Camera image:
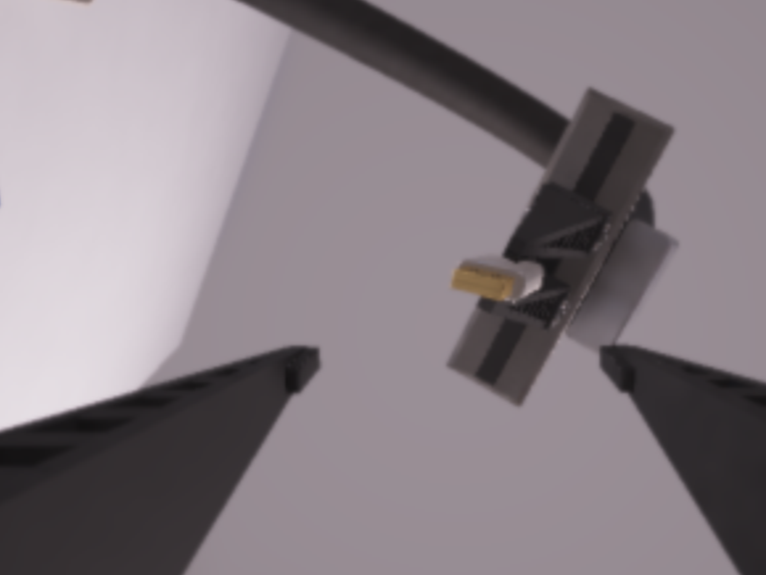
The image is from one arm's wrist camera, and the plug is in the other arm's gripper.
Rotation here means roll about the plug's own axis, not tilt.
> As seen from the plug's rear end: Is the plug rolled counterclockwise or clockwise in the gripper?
clockwise
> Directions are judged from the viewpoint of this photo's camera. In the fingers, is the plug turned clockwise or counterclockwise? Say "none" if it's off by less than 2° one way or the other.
counterclockwise
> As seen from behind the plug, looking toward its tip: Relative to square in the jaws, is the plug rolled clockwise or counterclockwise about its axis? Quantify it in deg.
clockwise, 15°
